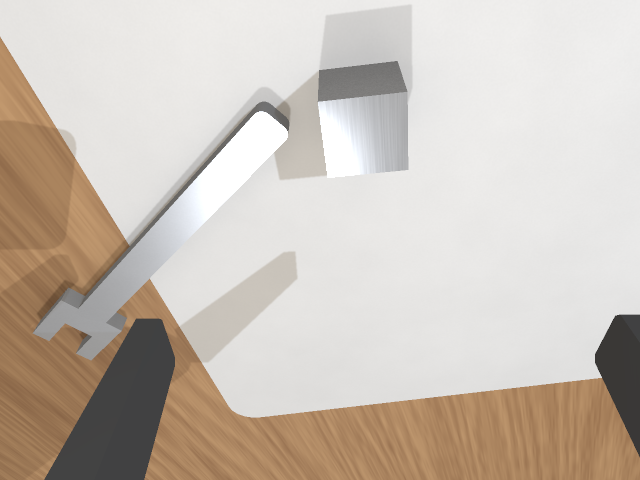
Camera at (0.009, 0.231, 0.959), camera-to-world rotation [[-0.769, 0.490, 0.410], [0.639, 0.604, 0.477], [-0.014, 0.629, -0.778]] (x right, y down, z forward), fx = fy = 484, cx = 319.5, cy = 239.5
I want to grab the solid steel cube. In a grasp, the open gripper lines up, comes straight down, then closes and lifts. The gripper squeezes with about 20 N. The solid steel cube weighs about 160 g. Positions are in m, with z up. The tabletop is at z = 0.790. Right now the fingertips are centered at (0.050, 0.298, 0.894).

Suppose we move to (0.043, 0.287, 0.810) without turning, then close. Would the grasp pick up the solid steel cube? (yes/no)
yes

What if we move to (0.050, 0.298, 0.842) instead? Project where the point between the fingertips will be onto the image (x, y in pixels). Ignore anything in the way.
(367, 194)

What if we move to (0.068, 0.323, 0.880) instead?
(376, 370)

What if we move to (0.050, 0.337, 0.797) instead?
(418, 195)

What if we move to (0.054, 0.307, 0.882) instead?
(386, 322)

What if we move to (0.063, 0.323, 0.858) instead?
(384, 303)

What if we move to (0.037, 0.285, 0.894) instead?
(399, 269)

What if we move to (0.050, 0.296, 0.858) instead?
(366, 222)

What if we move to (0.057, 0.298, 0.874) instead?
(352, 286)
